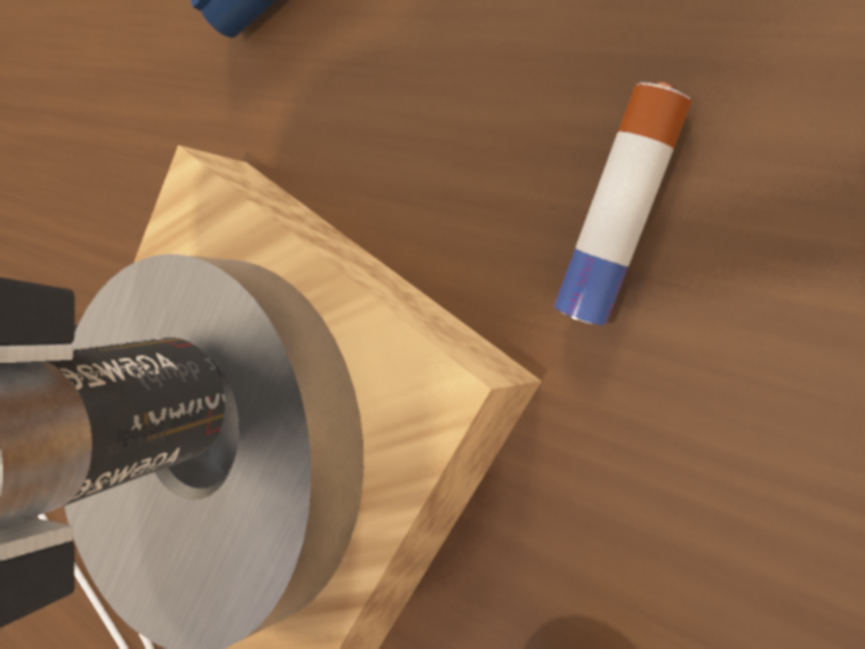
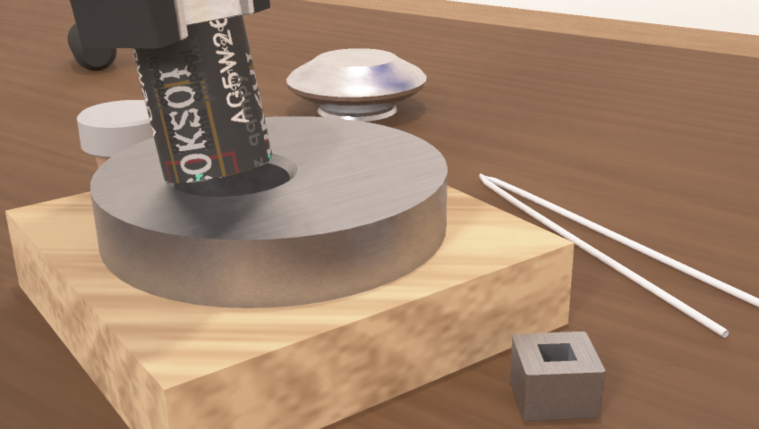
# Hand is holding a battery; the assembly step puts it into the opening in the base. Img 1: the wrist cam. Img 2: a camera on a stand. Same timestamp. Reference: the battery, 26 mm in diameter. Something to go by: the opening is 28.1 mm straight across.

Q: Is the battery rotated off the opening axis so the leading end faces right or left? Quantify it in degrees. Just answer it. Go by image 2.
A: 8° right
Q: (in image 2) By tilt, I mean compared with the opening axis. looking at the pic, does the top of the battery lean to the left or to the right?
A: left
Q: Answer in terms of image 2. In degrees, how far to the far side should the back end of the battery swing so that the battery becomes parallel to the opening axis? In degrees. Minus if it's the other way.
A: -10
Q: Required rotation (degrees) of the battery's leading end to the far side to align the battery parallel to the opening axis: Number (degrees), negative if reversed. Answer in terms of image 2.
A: 10
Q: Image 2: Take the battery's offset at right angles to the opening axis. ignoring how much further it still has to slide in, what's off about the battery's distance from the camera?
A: it's too close
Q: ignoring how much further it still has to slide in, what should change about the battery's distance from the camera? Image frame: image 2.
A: make it farther
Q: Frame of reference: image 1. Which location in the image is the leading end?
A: (174, 398)
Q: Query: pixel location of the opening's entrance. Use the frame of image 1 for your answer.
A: (187, 424)
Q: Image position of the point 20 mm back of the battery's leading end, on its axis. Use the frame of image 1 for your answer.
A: (99, 417)
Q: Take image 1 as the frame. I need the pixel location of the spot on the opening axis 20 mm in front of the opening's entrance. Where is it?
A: (99, 436)
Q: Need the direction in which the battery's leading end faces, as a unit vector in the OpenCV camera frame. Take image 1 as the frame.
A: [0.35, -0.08, 0.93]
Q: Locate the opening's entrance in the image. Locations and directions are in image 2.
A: (231, 172)
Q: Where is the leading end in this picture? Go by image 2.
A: (219, 169)
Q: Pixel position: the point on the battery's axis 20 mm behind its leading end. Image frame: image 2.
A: (200, 85)
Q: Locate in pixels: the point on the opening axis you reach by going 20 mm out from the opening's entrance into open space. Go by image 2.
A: (225, 92)
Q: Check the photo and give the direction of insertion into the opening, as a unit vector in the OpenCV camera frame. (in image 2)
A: [0.01, 0.92, 0.39]
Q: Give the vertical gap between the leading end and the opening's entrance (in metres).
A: 0.0028
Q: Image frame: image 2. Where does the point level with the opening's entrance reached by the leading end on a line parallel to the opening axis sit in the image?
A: (220, 180)
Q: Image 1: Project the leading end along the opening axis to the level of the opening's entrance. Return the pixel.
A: (186, 397)
